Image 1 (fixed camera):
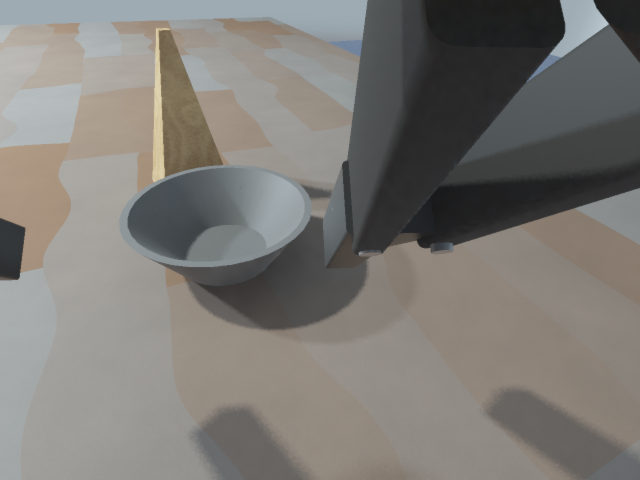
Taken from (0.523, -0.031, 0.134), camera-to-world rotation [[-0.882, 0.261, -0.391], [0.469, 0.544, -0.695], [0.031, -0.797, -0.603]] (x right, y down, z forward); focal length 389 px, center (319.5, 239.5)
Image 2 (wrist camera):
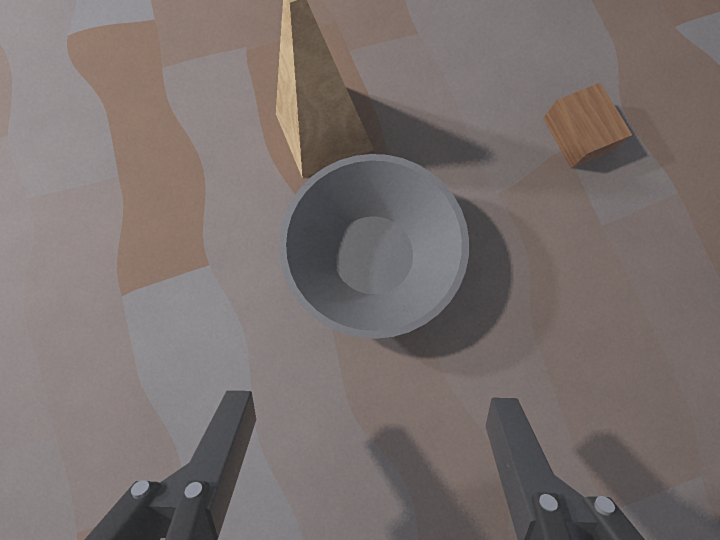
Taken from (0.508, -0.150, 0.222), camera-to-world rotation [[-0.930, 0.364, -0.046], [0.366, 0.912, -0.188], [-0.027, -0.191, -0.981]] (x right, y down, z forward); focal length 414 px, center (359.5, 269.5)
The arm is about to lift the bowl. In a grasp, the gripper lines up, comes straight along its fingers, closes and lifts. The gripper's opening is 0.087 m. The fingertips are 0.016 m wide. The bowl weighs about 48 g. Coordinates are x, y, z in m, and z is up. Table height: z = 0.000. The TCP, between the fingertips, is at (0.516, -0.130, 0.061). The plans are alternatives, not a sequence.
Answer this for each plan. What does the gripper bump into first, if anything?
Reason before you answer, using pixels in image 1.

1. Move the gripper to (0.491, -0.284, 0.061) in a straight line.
Path of the gripper's tip: (178, 248) to (165, 92)
Height above the table: 0.061 m to 0.061 m
Nothing is in the way.
Answer: Nothing

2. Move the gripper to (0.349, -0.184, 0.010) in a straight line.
Path of the gripper's tip: (178, 248) to (442, 193)
Height above the table: 0.061 m to 0.010 m
After 0.112 m, a finger hits the bowl at (295, 221).
Answer: The bowl

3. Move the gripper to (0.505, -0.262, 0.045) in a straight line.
Path of the gripper's tip: (178, 248) to (152, 134)
Height above the table: 0.061 m to 0.045 m
Nothing is in the way.
Answer: Nothing

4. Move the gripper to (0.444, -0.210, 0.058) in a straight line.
Path of the gripper's tip: (178, 248) to (289, 129)
Height above the table: 0.061 m to 0.058 m
Nothing is in the way.
Answer: Nothing
